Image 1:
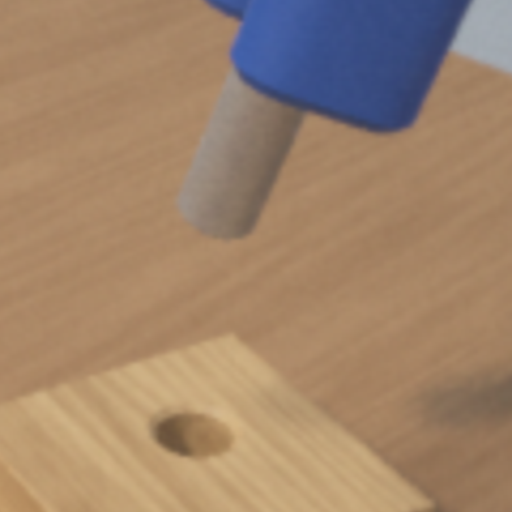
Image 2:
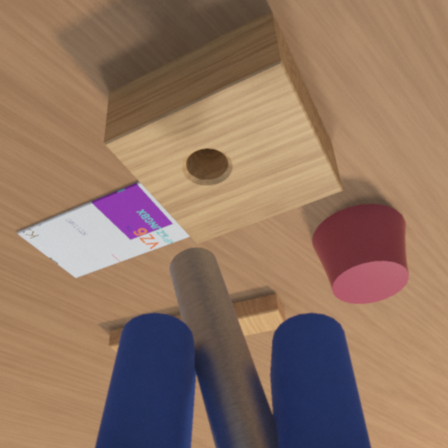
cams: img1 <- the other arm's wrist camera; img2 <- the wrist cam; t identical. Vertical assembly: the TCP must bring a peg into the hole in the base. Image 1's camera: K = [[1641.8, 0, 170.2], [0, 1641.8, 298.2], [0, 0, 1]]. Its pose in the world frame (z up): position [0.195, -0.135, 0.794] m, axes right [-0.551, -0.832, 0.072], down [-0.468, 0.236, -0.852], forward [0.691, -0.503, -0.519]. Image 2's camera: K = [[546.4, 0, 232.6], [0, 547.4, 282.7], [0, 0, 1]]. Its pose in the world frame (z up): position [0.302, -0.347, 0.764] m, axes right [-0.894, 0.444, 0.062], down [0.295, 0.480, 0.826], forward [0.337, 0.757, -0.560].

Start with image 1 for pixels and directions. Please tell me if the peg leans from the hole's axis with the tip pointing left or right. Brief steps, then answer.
Tip at (214, 216)
10 mm back along its center line: (239, 160)
If it were straight, that would be at (221, 150)
The difference has a component of 18.7 px right
At about 7.47 px/mm, that's 18.7 / 7.47 = 2.5 mm
Its back end leans asin(2.5 / 10) = 14° that way, so its tip points left
Final answer: left
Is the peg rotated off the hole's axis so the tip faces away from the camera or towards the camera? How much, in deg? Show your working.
If it were straight, the peg would be seen about 62° from end-on
It's seen about 54° from end-on
Its back end leans 62 - 54 = 8° towards the camera, so its tip points away from the camera
Final answer: away, 8°
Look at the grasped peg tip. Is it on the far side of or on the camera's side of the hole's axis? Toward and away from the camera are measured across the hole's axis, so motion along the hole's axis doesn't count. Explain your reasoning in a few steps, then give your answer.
Image 1: tip at (214, 216), hole at (194, 429)
Image 2: tip at (192, 264), hole at (207, 167)
Let g be the gap along the axis, d the offset away from image 1's camera, and s the offset to the right in image 1
s ≈ -0.2 mm
In image 1 it looks 29.3 mm out along the axis: 0.81 g + 0.58 d = 29.3
In image 2 it looks -4.6 mm across the axis (right is positive): -0.98 d + 0.19 s = -4.6
Solving: g = 32.8 mm, d = 4.7 mm
Final answer: far side
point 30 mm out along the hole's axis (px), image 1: (212, 250)
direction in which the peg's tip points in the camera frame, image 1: [-0.31, 0.72, 0.63]
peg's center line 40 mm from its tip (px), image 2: (235, 402)
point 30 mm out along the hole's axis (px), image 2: (211, 255)
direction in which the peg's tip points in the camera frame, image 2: [-0.25, -0.66, 0.71]
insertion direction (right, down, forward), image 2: [-0.06, -0.83, 0.56]
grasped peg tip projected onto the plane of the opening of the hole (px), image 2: (190, 166)
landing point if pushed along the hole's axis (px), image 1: (195, 410)
